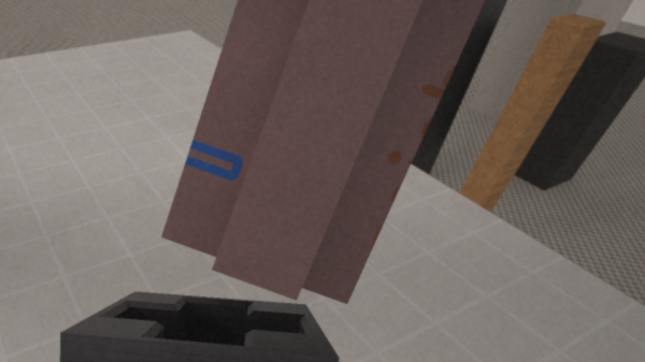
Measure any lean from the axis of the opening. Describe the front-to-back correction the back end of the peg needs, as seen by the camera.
Leaning away from the camera
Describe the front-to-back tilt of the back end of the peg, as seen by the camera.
Leaning toward the camera
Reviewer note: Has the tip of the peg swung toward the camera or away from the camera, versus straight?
The tip has swung 7° away from the camera.
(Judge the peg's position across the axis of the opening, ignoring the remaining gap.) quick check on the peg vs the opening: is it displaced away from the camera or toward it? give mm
away from the camera, 1.9 mm
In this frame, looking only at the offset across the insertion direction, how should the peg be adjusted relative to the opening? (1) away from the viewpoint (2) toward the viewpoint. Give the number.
2
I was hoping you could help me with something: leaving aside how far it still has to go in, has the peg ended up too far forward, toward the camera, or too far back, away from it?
back
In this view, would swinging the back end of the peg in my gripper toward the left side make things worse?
No
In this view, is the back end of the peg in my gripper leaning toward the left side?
No
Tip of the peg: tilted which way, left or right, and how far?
16° to the left
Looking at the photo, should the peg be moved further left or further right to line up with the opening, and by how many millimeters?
Further left, 6.8 mm
